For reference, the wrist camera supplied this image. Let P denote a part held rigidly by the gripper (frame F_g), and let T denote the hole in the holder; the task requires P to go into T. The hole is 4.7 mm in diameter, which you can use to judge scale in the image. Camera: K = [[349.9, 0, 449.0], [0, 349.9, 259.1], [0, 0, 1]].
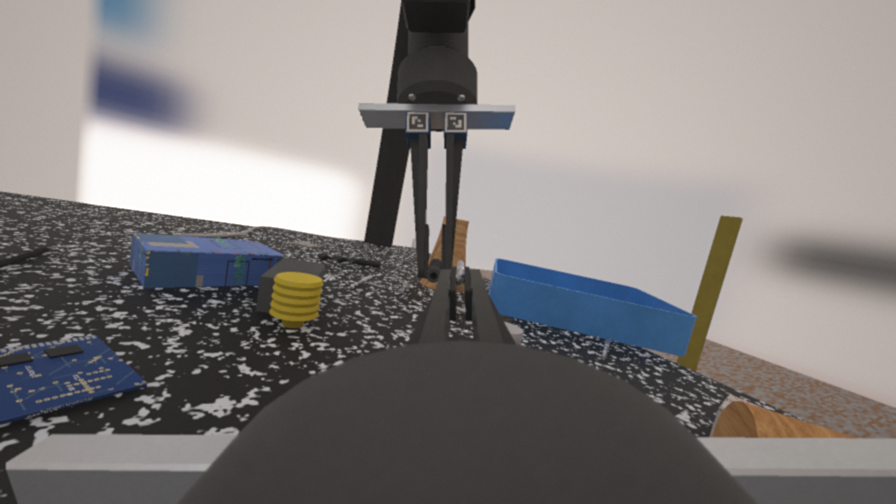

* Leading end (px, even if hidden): (460, 263)
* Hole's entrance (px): (433, 275)
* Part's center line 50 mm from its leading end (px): (460, 276)
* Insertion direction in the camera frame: [0.00, -0.16, 0.99]
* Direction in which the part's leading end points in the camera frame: [0.03, -0.11, 0.99]

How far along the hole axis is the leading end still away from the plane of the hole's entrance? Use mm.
Unclear when looking along the axis: about 0 to 14 mm. A look from the side would settle it.
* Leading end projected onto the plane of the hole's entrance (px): (460, 262)
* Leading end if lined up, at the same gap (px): (433, 277)

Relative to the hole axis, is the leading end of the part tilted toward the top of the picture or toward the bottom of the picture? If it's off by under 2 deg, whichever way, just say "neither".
Down

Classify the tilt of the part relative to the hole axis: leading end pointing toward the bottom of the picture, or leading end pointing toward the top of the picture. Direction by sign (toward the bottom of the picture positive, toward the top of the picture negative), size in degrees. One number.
3

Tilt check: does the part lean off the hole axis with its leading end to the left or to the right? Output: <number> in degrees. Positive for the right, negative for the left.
2

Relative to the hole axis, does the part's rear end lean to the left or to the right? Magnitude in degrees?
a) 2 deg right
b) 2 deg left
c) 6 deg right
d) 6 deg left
b

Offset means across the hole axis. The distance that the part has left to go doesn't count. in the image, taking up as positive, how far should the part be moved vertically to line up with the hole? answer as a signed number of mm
-8 mm

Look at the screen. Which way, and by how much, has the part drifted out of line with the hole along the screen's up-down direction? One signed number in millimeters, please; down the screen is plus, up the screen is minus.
-8 mm
